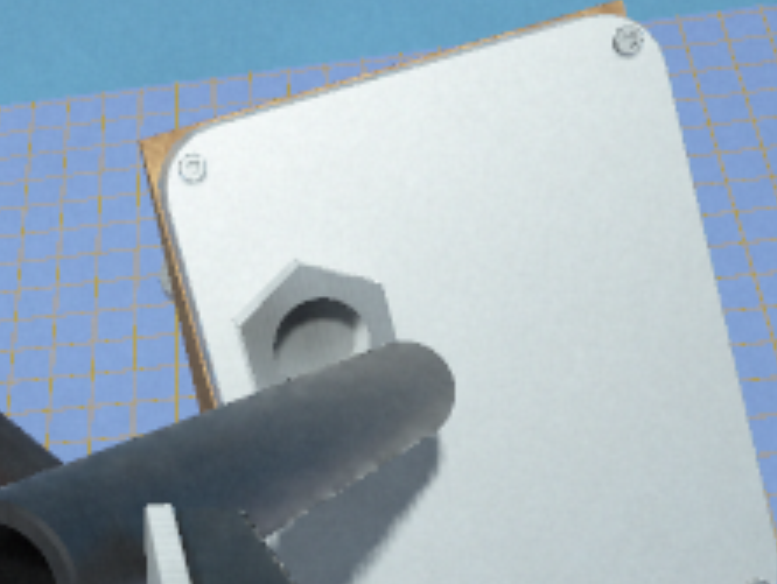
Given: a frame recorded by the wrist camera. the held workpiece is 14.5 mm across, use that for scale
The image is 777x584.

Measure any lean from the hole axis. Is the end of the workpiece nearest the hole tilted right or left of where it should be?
right
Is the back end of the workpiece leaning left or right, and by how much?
Left, 26°
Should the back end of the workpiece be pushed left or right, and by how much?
Right, 26°
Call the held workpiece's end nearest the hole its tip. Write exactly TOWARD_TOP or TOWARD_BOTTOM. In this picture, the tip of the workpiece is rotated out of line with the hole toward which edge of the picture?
TOWARD_BOTTOM
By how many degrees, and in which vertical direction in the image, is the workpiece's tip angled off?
2° down
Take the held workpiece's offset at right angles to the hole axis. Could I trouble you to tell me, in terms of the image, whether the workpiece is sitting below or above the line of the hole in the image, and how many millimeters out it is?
Below, 3.0 mm
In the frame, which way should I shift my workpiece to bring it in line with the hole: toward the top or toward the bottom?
top
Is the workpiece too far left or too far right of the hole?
right
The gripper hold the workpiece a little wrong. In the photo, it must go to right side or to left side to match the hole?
Left side
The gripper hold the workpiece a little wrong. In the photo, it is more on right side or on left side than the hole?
Right side
